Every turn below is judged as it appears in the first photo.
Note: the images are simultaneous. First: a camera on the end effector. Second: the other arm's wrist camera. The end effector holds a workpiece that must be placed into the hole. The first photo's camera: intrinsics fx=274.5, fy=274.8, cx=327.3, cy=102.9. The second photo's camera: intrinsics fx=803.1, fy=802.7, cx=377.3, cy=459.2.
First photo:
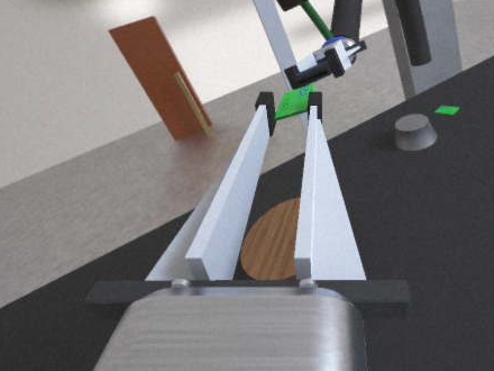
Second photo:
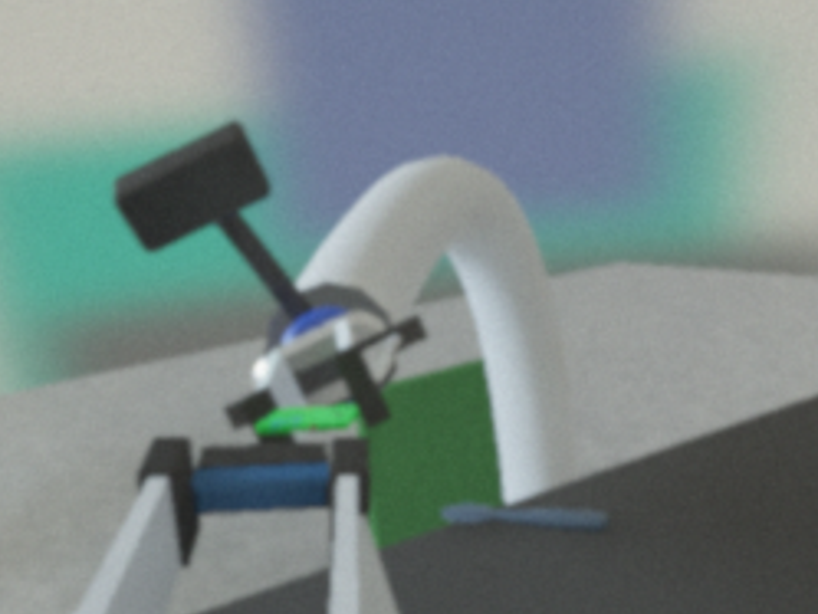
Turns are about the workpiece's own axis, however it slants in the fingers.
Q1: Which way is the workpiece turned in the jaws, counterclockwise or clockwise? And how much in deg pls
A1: Counterclockwise, 23°
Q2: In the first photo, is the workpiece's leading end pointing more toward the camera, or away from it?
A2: Away
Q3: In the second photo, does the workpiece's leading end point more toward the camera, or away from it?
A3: Toward
